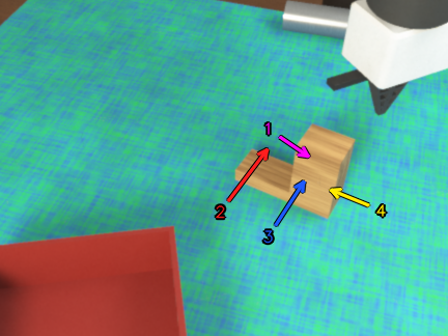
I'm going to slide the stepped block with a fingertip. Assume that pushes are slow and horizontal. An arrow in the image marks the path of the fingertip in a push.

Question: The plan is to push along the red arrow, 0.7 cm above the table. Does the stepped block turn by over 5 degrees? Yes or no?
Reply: Yes

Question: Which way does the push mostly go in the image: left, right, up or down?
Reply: up
